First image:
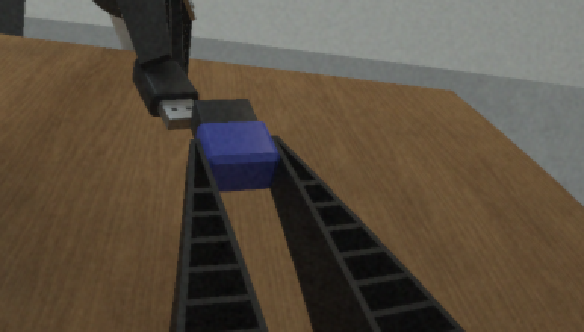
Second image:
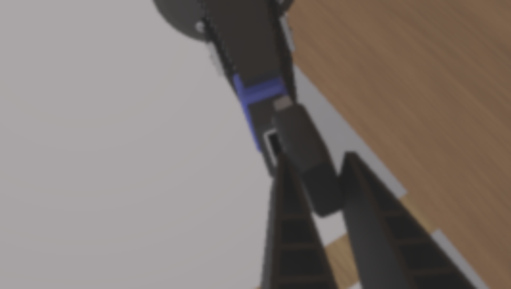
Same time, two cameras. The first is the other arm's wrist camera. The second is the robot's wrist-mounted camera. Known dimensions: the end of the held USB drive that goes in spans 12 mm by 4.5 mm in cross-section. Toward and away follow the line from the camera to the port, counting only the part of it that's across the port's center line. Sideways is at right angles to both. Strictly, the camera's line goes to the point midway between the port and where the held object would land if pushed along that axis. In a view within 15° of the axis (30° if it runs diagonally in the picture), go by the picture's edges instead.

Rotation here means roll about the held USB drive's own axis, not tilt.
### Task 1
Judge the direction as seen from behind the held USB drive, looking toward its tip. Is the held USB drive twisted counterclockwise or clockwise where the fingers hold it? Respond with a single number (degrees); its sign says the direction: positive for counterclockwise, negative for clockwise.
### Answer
27
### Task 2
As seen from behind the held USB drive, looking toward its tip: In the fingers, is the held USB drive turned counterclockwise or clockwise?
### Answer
Counterclockwise
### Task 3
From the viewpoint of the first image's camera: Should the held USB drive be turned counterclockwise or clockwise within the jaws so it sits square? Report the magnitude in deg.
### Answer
27° counterclockwise
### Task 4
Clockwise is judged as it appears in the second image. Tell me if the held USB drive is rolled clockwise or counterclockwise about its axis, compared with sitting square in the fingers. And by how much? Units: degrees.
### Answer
27° counterclockwise
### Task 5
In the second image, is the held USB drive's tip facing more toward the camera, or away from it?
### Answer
Away
